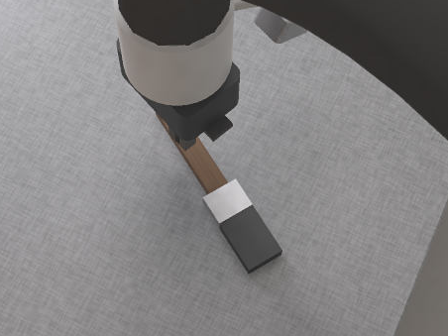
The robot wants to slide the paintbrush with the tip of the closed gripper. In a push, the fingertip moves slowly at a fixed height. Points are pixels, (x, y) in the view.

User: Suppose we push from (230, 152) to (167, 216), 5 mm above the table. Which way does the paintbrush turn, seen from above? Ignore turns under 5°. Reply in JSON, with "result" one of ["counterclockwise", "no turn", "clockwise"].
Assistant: {"result": "counterclockwise"}
